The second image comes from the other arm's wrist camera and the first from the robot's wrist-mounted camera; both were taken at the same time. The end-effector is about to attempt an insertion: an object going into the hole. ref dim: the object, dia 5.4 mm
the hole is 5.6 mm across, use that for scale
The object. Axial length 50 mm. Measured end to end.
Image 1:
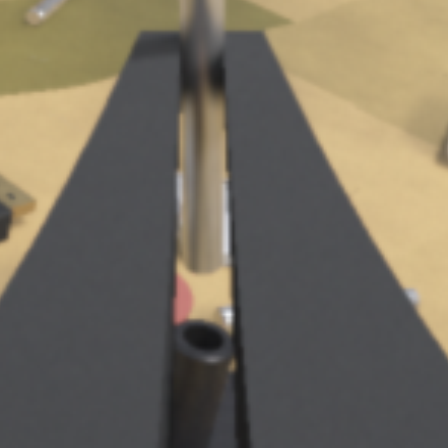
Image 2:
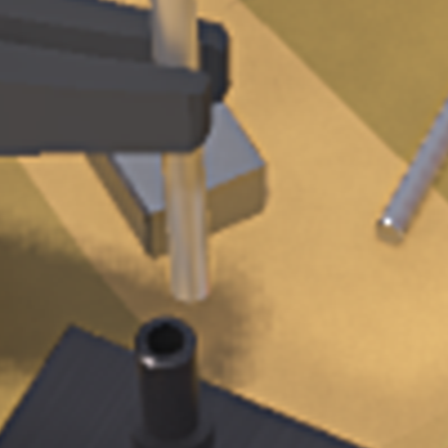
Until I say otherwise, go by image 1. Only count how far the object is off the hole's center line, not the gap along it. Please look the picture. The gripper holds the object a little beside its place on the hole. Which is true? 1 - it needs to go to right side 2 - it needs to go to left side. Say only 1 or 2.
1
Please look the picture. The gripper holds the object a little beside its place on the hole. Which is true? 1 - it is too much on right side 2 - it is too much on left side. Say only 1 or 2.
2
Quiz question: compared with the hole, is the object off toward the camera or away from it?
Away from it
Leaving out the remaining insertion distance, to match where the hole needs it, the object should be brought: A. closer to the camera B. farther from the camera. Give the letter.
A
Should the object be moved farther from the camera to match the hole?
No
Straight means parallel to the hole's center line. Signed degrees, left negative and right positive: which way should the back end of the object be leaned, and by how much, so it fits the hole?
+12°
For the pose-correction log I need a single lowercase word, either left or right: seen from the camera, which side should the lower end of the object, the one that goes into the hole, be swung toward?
left
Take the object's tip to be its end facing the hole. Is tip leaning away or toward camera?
away
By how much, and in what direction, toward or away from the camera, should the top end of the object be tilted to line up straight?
7° away from the camera
